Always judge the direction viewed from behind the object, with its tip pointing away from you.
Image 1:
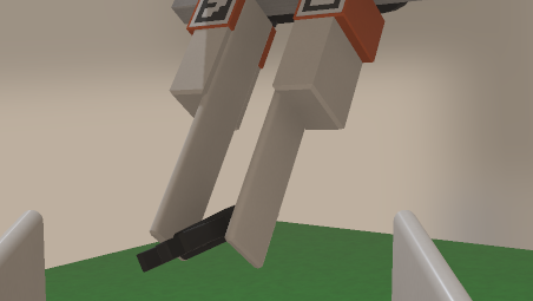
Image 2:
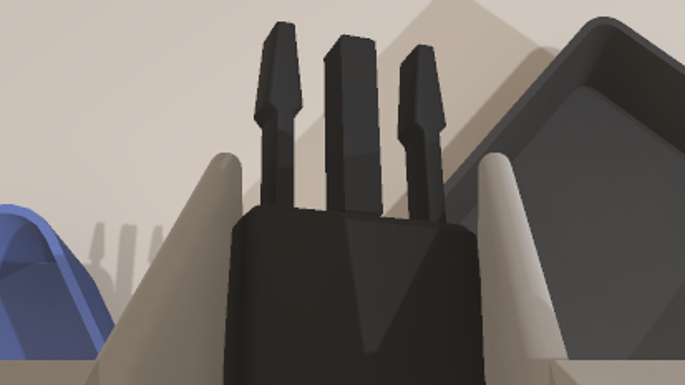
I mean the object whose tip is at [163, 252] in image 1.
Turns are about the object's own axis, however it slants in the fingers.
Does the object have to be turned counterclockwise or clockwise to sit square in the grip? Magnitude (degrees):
Counterclockwise, 24 degrees
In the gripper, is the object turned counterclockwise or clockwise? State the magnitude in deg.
Clockwise, 24 degrees
